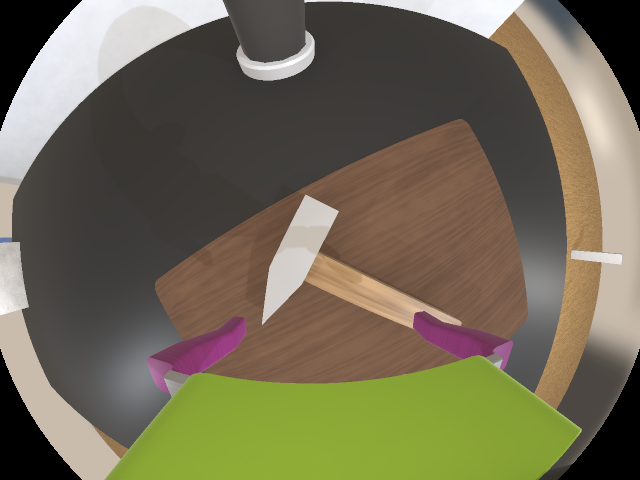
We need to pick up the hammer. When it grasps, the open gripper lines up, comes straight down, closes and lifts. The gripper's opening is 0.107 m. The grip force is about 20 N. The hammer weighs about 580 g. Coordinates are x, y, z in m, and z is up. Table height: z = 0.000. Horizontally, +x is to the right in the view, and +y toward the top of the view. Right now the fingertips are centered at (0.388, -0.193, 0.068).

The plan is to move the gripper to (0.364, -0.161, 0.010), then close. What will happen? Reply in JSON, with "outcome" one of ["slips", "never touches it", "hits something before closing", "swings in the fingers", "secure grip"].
{"outcome": "secure grip"}

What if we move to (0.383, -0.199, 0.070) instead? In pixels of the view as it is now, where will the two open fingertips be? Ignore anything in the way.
(239, 335) and (407, 331)

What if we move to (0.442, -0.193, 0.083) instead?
(335, 340) and (486, 316)
